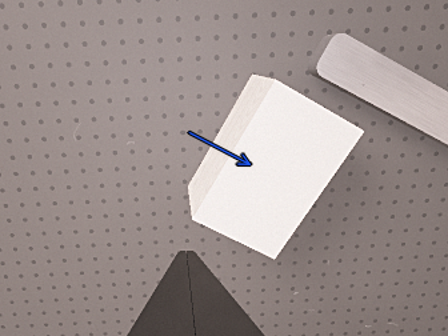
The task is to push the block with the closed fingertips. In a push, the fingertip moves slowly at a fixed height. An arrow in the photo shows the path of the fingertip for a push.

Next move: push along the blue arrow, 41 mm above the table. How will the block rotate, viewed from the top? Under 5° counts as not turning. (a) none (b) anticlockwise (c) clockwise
a
